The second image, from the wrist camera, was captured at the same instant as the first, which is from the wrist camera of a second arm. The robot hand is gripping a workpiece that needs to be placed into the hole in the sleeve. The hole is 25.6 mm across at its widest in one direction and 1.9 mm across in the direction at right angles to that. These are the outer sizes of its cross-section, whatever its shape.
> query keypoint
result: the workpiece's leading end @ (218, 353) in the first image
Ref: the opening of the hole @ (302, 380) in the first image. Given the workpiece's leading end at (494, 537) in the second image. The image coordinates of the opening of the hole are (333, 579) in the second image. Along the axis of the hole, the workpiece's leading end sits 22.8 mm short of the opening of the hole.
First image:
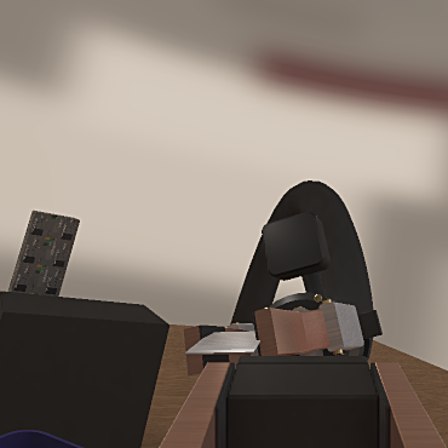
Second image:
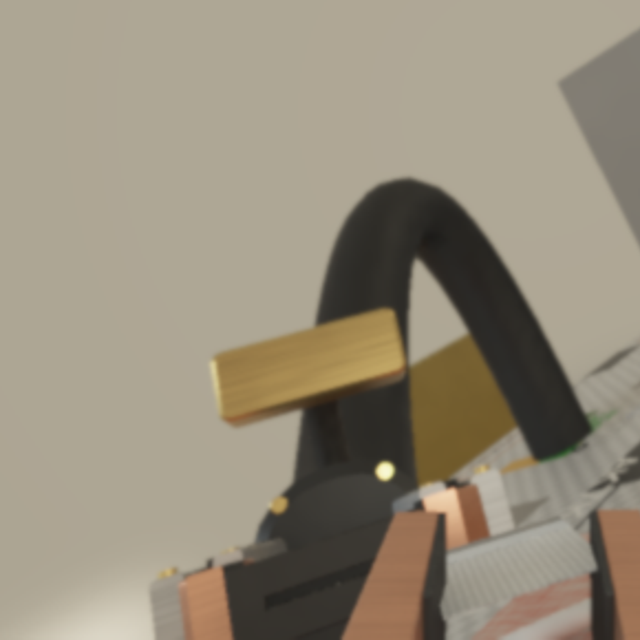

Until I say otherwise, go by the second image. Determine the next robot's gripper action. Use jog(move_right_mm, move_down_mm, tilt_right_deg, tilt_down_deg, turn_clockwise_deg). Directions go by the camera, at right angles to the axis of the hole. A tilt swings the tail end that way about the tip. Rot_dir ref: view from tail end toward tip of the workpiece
jog(-28.4, 7.6, 0, -10, -2)

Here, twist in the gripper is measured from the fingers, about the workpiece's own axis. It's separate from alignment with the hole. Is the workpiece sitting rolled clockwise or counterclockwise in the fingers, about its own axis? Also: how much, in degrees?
counterclockwise, 14°
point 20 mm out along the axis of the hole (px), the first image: (302, 353)
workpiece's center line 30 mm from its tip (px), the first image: (234, 335)
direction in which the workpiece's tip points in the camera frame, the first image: [-0.04, -0.16, -0.99]
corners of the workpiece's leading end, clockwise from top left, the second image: (430, 555), (556, 516), (557, 519), (430, 558)
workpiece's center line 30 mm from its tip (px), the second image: (521, 578)
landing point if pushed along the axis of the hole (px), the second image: (480, 535)
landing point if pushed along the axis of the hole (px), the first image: (205, 384)
